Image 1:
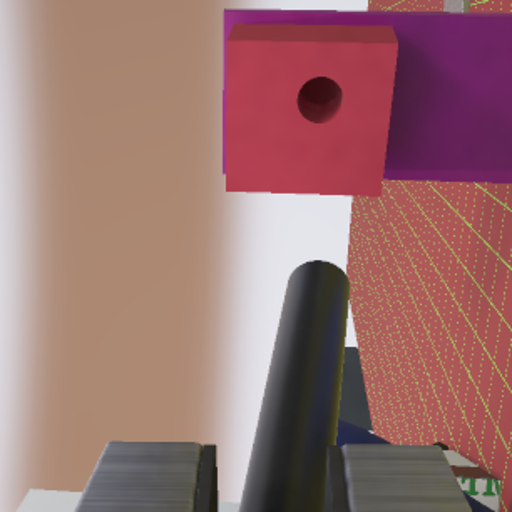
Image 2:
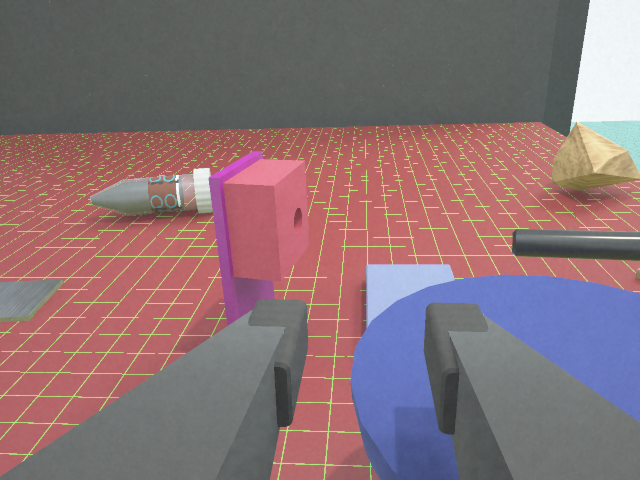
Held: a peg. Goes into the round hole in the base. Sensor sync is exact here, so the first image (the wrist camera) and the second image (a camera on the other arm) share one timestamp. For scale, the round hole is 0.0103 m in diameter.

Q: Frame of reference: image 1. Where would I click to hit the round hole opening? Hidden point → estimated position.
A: [320, 100]
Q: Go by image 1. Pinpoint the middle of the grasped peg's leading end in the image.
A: [319, 284]
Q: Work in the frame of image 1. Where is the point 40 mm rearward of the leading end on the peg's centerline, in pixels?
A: [292, 457]
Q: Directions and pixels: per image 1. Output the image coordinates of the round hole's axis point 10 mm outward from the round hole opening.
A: [320, 112]
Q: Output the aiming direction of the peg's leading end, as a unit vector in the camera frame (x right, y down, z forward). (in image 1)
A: [0.18, -0.59, 0.78]
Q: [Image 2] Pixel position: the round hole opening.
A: [298, 220]
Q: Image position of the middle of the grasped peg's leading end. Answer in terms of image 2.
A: [512, 242]
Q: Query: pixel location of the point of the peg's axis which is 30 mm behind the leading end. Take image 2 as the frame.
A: [611, 245]
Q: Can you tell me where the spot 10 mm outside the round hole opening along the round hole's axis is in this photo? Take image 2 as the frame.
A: [322, 222]
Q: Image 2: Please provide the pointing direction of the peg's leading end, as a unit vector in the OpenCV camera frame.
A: [-0.94, -0.03, 0.35]
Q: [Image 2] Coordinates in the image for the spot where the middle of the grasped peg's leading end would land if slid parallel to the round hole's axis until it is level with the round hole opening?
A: [292, 226]
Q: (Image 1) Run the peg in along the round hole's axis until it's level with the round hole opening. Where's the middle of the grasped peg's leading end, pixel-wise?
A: [318, 128]
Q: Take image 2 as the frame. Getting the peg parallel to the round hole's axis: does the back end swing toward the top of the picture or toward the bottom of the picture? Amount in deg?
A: Down, 3°
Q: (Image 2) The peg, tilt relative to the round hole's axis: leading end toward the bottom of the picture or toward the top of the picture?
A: Down
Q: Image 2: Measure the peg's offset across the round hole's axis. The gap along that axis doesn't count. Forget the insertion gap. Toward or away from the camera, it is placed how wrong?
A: Too much toward the camera
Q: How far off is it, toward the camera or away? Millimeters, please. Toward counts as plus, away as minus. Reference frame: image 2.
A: +5.8 mm
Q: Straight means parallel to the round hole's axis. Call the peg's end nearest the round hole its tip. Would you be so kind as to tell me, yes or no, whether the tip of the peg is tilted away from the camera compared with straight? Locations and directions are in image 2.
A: Yes
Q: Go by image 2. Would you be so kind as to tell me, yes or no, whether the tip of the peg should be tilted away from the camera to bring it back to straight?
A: No
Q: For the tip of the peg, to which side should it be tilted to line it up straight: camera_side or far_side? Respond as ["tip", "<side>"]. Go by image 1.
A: ["tip", "far_side"]
